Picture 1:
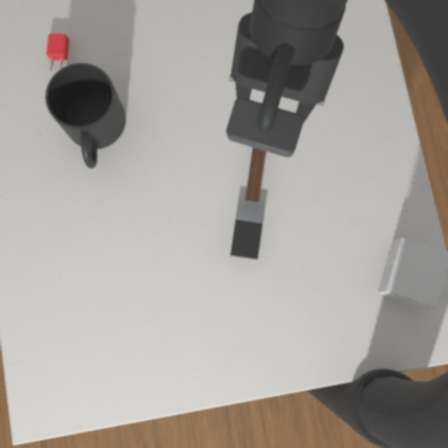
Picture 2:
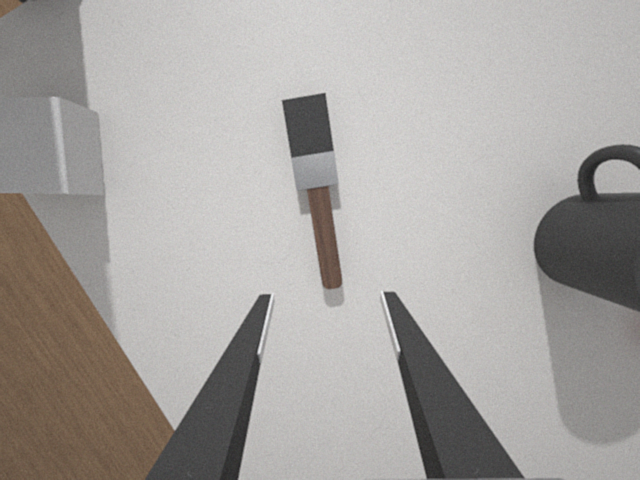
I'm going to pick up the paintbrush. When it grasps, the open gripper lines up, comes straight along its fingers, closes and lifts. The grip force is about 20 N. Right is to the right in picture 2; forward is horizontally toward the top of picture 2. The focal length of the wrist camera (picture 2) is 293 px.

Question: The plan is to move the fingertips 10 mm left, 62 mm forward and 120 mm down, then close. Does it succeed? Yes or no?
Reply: Yes

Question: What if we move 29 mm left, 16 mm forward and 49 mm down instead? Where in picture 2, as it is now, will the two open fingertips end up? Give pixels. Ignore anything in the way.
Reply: (238, 245) and (316, 243)

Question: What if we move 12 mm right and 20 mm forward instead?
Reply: (300, 253) and (408, 250)

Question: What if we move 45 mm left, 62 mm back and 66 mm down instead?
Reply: (228, 351) and (295, 350)

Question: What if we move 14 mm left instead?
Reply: (243, 297) and (348, 294)
